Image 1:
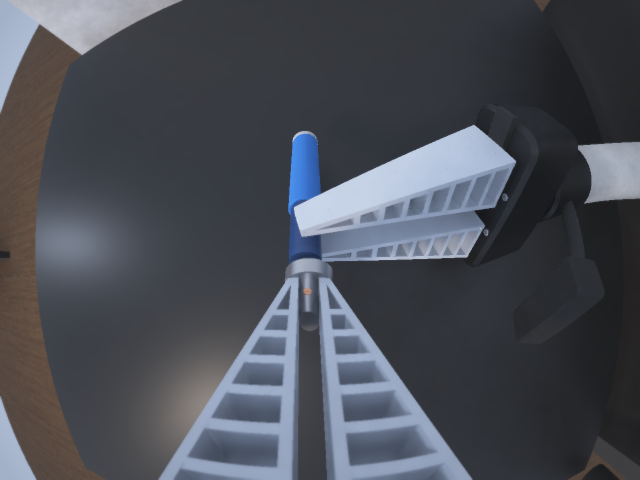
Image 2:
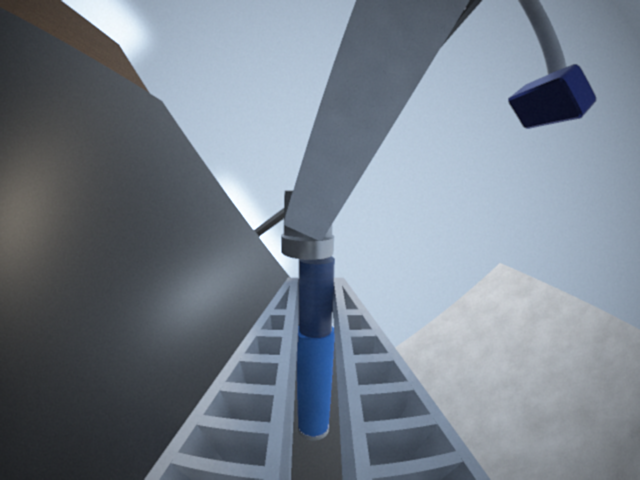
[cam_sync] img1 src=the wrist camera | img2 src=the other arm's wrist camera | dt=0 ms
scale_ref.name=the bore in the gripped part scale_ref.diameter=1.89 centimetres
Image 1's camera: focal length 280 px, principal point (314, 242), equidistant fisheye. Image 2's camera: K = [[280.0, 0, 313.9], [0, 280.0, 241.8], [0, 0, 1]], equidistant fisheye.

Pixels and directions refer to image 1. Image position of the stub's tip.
(305, 262)
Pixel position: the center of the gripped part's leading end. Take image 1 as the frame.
(309, 272)
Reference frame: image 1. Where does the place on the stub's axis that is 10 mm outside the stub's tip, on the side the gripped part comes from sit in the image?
(305, 278)
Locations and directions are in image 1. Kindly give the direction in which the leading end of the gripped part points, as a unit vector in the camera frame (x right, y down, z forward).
[-0.01, -0.76, 0.65]
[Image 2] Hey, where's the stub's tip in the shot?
(316, 258)
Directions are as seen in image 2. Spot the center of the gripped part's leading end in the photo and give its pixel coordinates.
(307, 252)
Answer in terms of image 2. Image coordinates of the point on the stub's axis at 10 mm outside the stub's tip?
(316, 238)
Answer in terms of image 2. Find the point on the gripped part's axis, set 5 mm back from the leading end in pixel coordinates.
(307, 242)
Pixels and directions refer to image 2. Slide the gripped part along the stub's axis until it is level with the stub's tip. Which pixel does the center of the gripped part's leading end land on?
(307, 259)
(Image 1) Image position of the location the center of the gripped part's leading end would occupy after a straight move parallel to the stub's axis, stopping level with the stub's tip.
(309, 266)
